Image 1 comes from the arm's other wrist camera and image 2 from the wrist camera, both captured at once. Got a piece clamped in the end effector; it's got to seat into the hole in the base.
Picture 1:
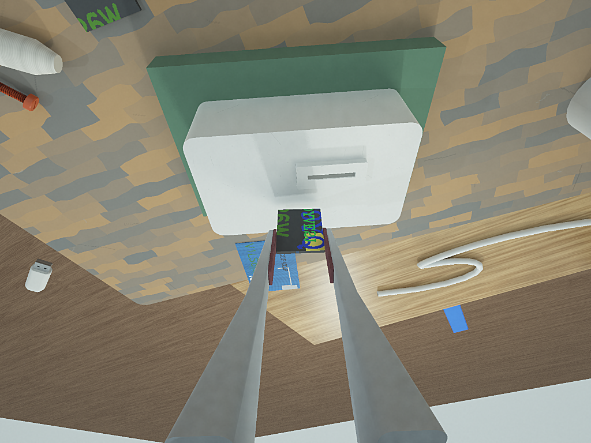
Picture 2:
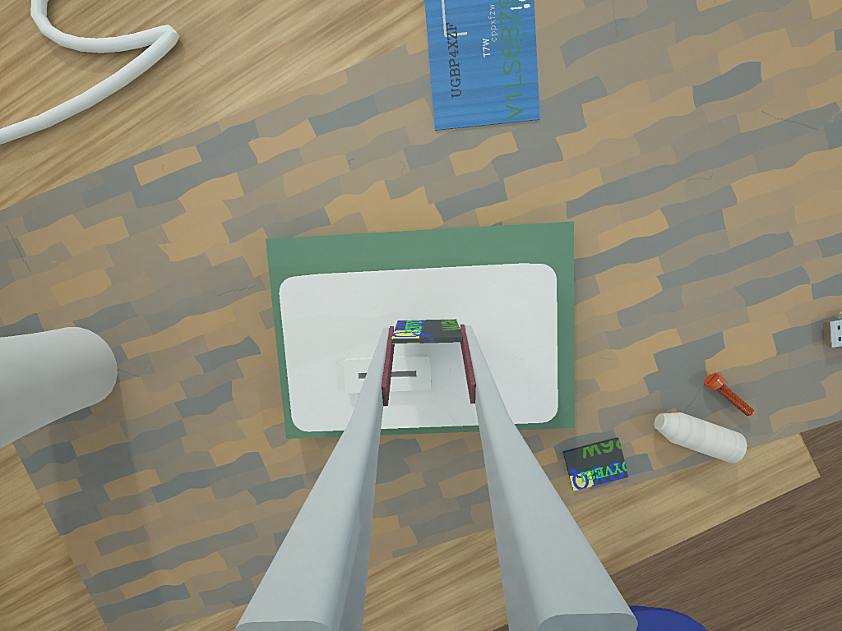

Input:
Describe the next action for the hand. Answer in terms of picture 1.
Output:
Swing the piece's tail end 3.2 degrees away from the camera, pivoting on its leading end. Shift the piece 19.8 mm right and 19.9 mm towards the camera. Then guide it straight in.

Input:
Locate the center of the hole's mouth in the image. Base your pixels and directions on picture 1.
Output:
(331, 176)

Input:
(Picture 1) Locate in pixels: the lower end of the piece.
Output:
(299, 210)

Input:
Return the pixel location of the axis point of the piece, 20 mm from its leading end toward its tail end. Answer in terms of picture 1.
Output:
(299, 235)

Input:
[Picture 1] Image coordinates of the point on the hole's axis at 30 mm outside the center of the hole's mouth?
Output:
(340, 216)

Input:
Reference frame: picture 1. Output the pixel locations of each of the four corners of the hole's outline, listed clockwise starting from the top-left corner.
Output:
(308, 176), (355, 172), (354, 176), (308, 180)

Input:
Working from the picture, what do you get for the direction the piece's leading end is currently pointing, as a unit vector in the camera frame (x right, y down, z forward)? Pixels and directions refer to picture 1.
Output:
[-0.02, -0.69, 0.73]

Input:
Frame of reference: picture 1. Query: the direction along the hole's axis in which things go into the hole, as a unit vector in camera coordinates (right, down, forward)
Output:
[-0.05, -0.72, 0.69]

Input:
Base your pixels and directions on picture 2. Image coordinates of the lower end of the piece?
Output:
(426, 322)

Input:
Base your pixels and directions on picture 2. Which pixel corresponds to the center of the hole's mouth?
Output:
(387, 375)

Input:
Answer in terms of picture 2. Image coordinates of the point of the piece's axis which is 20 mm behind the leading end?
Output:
(427, 332)

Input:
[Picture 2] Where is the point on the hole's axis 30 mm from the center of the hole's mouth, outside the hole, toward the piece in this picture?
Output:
(376, 397)

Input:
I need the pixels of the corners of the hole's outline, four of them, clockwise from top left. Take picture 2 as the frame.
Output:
(358, 373), (416, 370), (416, 376), (358, 379)

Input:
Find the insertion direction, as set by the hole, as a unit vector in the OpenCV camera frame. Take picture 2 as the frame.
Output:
[0.03, -0.14, 0.99]

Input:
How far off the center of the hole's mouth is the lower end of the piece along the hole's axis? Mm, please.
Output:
0.6 mm

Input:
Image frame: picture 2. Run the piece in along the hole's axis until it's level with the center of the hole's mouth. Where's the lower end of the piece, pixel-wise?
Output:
(426, 322)

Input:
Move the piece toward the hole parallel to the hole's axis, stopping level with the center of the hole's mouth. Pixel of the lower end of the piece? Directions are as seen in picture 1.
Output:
(299, 209)

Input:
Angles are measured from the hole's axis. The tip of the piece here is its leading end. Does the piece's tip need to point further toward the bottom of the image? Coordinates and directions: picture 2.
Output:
Yes
